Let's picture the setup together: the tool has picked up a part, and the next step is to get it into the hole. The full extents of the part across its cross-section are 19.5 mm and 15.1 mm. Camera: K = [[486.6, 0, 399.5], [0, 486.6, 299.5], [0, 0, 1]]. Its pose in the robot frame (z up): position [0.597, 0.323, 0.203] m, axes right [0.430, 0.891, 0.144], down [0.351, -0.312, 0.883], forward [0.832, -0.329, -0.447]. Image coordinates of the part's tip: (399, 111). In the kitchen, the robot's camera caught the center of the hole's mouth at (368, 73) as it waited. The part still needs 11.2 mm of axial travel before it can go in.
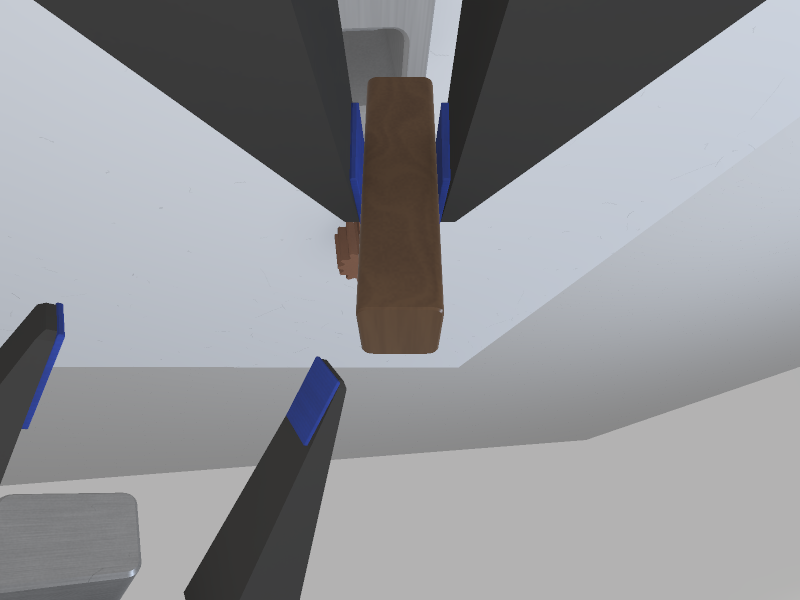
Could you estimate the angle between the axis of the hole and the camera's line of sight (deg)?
38.3 degrees
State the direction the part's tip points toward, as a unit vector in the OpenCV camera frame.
[0.00, -0.87, 0.49]
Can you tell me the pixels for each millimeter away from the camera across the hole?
3.5
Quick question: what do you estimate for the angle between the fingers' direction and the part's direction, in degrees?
71.6 degrees
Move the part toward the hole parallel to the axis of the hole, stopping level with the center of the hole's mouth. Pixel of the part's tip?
(393, 80)
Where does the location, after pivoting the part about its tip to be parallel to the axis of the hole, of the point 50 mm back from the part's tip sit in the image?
(436, 291)
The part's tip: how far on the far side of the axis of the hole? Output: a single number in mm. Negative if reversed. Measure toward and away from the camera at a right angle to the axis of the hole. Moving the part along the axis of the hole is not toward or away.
3.5
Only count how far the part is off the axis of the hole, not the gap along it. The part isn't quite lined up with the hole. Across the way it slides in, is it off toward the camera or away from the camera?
away
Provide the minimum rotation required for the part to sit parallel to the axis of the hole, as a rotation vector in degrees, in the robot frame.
[-6, 6, 0]
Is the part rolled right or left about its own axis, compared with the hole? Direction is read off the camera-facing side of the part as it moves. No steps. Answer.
left
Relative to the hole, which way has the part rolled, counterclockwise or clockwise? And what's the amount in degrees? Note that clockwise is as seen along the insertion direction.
counterclockwise, 3.4 degrees
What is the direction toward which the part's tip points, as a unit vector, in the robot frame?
[0.10, 0.11, -0.99]
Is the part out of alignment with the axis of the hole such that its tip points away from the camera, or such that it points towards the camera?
away
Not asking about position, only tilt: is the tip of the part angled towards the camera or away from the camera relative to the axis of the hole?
away
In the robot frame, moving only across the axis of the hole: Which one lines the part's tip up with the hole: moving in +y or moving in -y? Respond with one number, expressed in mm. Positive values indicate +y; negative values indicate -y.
-4.4
